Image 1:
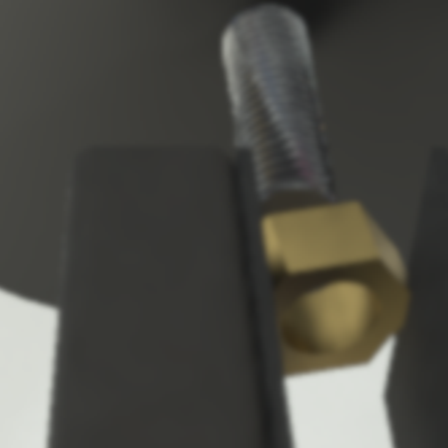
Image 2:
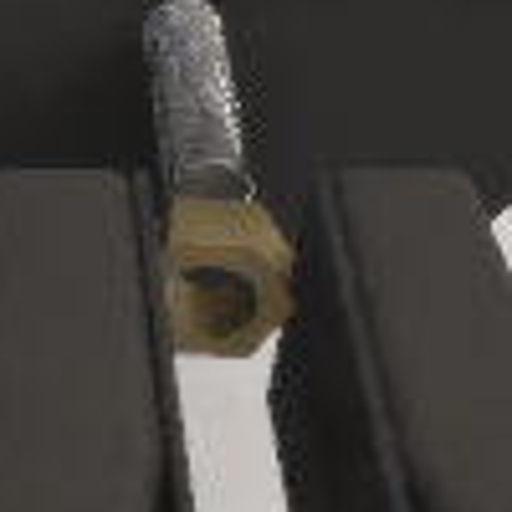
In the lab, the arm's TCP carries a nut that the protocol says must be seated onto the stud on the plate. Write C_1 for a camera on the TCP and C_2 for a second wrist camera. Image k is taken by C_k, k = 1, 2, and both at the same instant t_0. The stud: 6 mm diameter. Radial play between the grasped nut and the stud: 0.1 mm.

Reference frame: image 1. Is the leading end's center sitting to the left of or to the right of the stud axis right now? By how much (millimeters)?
0.5 mm right
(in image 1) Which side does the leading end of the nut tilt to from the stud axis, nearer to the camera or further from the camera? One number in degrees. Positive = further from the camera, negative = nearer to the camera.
-4.2
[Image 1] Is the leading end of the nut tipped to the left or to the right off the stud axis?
left
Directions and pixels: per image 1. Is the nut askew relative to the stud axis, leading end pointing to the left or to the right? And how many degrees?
8.3° left
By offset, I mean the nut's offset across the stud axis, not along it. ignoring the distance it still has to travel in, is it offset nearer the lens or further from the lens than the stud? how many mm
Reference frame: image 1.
nearer the lens, 0.9 mm
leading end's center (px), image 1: [308, 260]
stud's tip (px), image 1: [293, 219]
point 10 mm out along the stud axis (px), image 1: [310, 329]
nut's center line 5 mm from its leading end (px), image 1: [329, 318]
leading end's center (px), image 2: [213, 252]
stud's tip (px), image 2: [210, 194]
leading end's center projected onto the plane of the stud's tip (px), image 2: [204, 205]
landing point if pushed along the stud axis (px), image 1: [299, 208]
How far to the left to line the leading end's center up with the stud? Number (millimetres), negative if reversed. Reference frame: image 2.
-0.5
